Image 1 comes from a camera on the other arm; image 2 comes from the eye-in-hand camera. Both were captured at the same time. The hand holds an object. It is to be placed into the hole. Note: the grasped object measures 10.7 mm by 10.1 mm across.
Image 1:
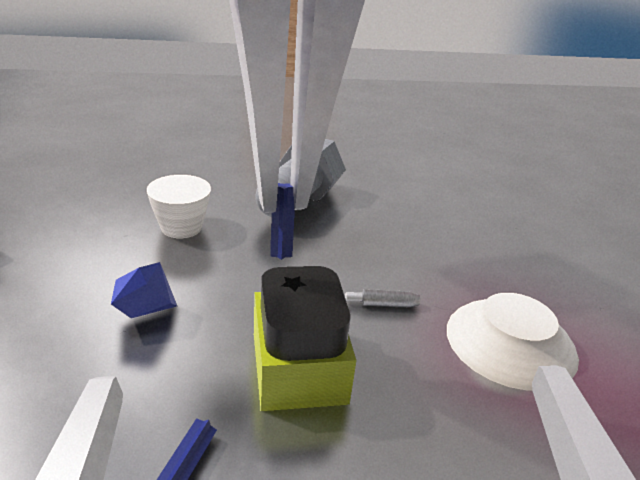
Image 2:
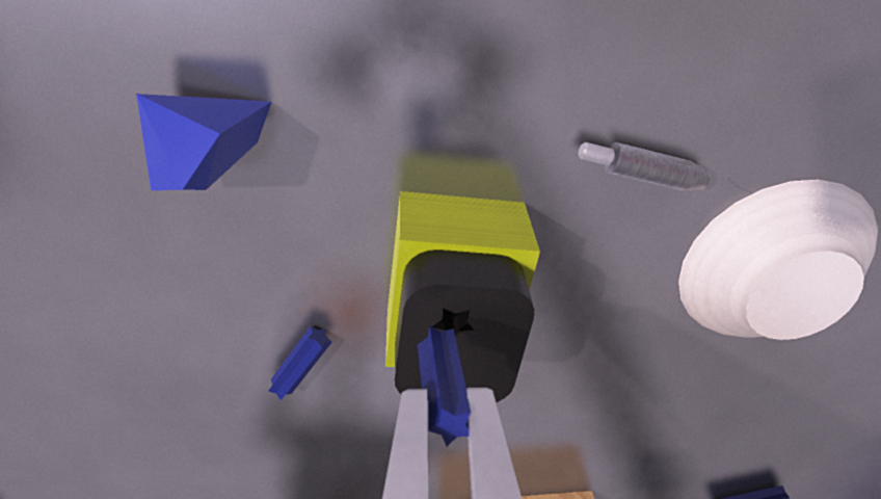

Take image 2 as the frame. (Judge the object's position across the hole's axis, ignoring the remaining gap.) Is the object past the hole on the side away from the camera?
No
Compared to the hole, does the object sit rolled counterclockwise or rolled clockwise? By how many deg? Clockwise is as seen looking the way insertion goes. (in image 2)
5 degrees clockwise
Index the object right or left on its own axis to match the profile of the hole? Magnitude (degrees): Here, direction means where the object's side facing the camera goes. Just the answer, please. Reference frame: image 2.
5 degrees left
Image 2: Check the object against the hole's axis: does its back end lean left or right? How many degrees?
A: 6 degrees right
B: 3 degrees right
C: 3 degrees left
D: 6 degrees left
B
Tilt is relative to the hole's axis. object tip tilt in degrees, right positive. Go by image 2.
-3
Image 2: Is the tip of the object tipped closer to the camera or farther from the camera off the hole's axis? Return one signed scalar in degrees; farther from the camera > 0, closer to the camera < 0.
11
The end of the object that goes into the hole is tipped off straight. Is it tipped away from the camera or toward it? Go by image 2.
away
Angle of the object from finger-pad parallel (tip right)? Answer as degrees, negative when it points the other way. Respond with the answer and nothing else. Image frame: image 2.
-4
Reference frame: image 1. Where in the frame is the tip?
[281, 255]
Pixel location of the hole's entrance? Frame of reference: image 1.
[293, 283]
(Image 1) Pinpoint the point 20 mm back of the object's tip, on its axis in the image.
[282, 216]
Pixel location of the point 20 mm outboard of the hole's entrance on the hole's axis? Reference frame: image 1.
[295, 249]
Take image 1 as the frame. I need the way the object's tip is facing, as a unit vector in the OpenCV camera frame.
[-0.06, 0.93, 0.35]
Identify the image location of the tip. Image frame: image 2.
[438, 341]
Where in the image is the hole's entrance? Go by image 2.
[453, 323]
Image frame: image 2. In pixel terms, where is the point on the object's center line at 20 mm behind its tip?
[445, 386]
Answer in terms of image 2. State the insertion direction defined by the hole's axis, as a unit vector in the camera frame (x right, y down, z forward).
[-0.05, -0.57, 0.82]
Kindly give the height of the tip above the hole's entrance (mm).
13
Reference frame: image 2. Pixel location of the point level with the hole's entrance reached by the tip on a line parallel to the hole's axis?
[435, 309]
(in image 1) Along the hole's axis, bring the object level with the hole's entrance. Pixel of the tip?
[280, 277]
